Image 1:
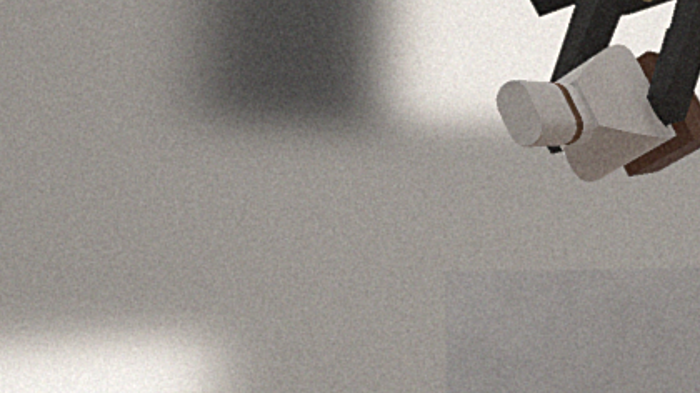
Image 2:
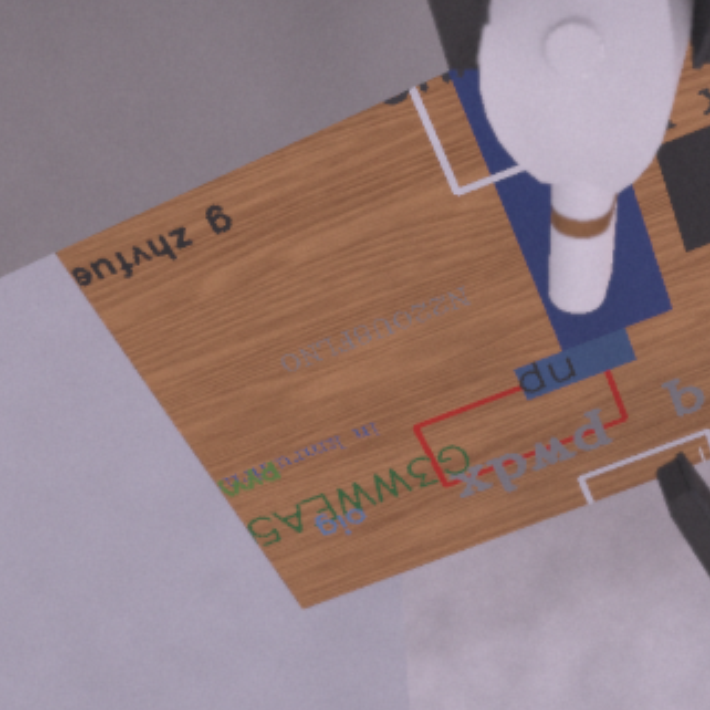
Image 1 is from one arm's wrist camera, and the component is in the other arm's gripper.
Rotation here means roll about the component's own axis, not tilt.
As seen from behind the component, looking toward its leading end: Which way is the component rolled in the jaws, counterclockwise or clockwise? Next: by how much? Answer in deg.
clockwise, 15.3°

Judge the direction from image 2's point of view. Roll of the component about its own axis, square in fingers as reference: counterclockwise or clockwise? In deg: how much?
clockwise, 15.3°

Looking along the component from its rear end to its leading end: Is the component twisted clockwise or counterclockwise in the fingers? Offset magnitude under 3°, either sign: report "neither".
clockwise
